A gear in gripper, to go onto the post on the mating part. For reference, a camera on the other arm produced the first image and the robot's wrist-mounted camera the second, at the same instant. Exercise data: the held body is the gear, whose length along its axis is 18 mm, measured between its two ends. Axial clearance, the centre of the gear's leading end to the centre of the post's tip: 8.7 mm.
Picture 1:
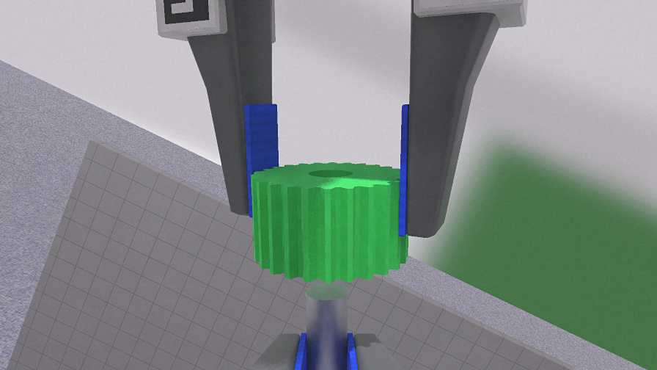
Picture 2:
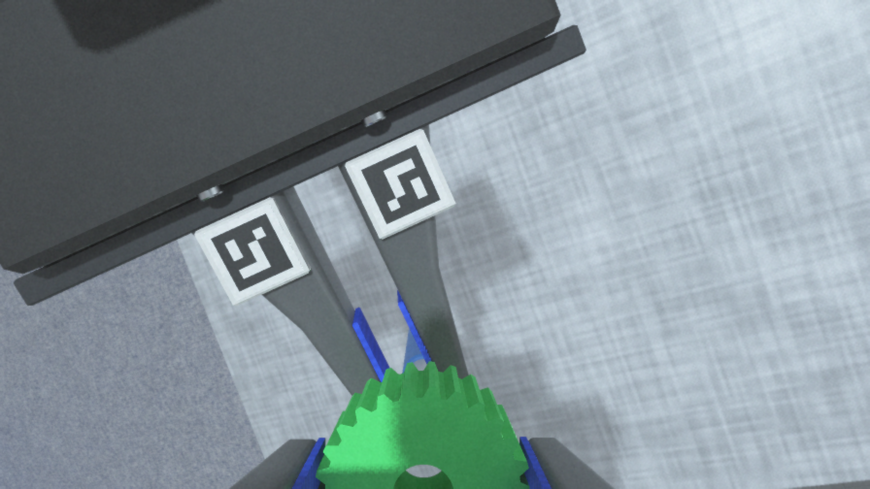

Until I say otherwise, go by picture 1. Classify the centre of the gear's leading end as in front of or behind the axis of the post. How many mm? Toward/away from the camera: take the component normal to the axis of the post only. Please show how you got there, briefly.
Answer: Picture 1: leading end at [330, 252], post at [326, 291]
Picture 2: leading end at [424, 451], post at [424, 425]
Let g be the gap along the axis, d the offset away from picture 1's camera, and s the offset to the right in picture 1
s ≈ 1.0 mm
In picture 1 it looks 8.7 mm out along the axis: 0.92 g + 0.4 d = 8.7
In picture 2 it looks 4.9 mm out along the axis: 0.34 g + 0.85 d + 0.4 s = 4.9
Solving: g = 8.7 mm, d = 1.8 mm
Answer: behind, 1.8 mm

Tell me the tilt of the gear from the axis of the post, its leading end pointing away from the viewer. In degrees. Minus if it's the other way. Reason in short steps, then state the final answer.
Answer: If it were straight, the gear would be seen about 72° from end-on
It's seen about 70° from end-on
Its rear end leans 72 - 70 = 2° toward the viewer, so its leading end points away from the viewer
Answer: 2

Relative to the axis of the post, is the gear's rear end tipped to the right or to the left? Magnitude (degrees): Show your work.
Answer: Leading end at [330, 252]
10 mm back along its center line: [330, 210]
If it were straight, that would be at [330, 209]
The difference has a component of 0.2 px to the left
At about 4.42 px/mm, that's 0.2 / 4.42 = 0.0 mm
Its rear end leans asin(0.0 / 10) = 0° that way
Answer: 0 degrees

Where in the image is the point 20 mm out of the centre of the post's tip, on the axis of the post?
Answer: [326, 206]

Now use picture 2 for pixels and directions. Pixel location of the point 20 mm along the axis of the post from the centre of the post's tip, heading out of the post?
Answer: [424, 465]

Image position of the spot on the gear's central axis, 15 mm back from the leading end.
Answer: [423, 486]

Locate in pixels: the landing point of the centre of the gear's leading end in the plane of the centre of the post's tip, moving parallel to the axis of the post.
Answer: [424, 435]

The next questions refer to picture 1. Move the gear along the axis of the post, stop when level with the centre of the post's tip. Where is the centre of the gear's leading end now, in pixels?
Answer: [330, 287]
